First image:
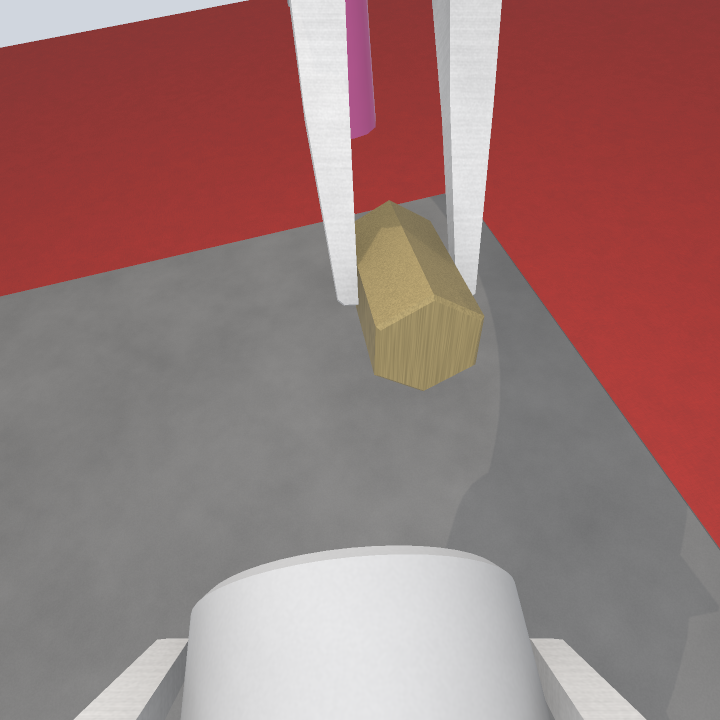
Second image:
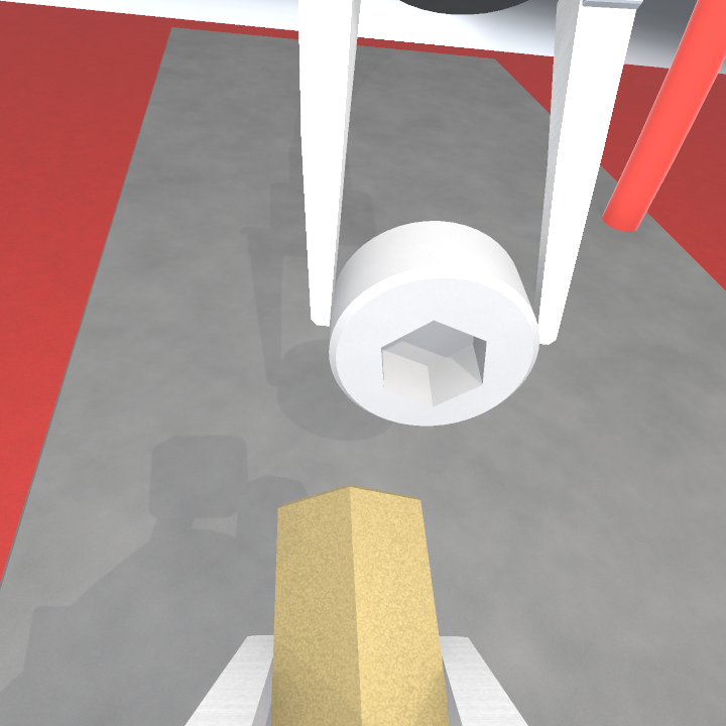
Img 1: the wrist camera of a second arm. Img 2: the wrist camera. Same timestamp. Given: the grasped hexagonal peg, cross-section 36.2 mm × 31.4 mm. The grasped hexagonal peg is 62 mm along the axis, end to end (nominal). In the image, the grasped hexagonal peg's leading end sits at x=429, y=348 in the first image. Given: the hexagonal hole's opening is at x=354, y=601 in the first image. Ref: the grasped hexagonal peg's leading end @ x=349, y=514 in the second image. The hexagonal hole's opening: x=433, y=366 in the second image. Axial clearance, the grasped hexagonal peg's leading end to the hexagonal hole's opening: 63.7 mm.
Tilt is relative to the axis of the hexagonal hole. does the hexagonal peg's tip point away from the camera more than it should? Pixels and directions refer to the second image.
no

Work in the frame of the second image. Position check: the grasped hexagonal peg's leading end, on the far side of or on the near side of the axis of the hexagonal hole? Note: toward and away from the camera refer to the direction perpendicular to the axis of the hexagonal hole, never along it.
Near side

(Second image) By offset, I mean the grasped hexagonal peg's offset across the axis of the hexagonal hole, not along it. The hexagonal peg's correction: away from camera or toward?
Away from the camera.

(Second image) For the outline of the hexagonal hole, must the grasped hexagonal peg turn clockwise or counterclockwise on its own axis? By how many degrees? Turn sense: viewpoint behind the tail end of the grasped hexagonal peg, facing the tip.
Counterclockwise, 5°

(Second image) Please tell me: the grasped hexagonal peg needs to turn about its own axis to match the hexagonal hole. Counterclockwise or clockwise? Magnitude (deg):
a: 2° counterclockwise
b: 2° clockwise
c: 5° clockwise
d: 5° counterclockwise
d

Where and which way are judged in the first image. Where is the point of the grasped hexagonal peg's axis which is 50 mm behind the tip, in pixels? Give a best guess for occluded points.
x=393, y=261

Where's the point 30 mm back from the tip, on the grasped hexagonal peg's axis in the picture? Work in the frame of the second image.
x=357, y=658

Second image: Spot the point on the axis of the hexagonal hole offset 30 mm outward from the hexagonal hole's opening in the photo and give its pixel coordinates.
x=443, y=435

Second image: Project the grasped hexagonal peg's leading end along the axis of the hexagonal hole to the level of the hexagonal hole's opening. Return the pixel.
x=353, y=340

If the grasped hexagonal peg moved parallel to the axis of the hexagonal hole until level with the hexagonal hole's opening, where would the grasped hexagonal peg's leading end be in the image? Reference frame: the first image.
x=479, y=576
